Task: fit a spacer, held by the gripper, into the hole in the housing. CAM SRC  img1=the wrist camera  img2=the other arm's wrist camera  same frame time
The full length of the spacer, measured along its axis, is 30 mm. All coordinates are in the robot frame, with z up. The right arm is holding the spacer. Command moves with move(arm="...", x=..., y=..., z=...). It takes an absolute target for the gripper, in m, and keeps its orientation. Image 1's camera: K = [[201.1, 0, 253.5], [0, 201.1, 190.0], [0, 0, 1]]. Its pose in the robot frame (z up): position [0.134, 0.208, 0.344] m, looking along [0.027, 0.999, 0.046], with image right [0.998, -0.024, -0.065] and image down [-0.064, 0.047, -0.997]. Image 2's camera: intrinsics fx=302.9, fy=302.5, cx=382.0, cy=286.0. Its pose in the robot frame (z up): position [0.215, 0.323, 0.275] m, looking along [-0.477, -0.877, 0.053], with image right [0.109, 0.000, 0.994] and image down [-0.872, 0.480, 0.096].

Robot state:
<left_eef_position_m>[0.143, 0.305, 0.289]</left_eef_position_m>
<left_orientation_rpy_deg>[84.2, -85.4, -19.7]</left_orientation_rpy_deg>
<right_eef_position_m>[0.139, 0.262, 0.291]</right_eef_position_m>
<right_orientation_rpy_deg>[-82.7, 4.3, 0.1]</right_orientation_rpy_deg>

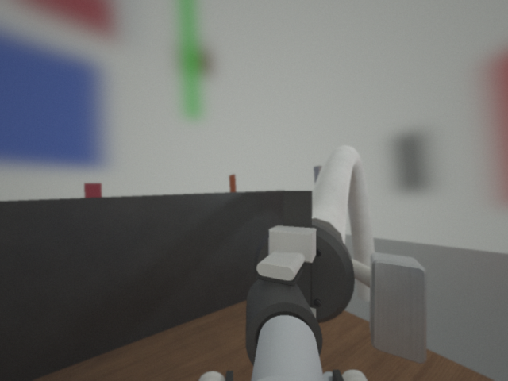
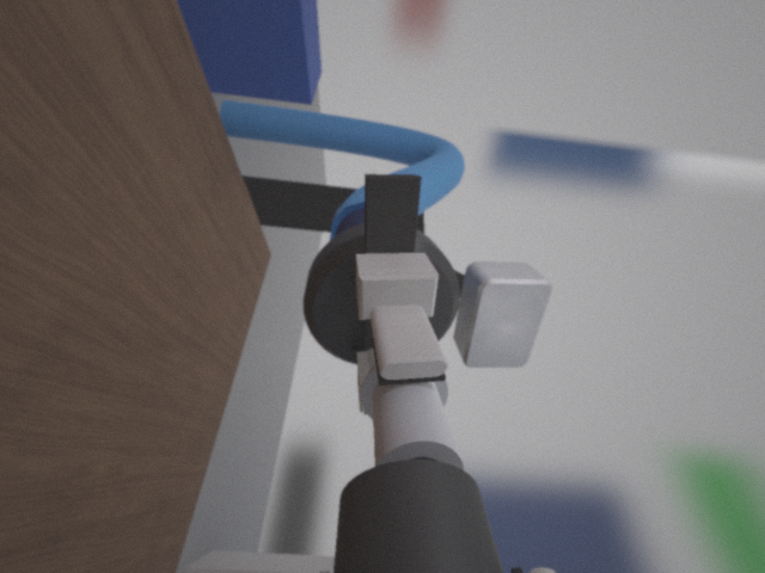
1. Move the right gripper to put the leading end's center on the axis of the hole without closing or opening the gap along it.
move(arm="right", x=0.139, y=0.262, z=0.288)

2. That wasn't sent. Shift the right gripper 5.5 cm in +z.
move(arm="right", x=0.139, y=0.262, z=0.346)
